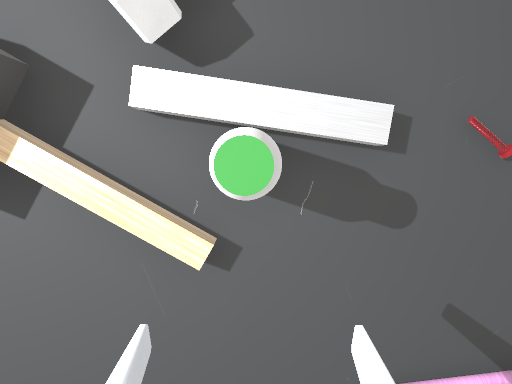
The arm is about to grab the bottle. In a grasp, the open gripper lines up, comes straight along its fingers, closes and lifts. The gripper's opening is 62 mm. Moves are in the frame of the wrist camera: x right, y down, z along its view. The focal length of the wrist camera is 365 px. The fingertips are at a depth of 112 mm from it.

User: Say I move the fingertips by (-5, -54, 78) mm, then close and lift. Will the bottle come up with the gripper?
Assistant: Yes.

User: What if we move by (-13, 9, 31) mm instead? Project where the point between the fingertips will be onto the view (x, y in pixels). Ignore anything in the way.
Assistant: (220, 329)

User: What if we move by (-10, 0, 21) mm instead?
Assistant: (226, 313)
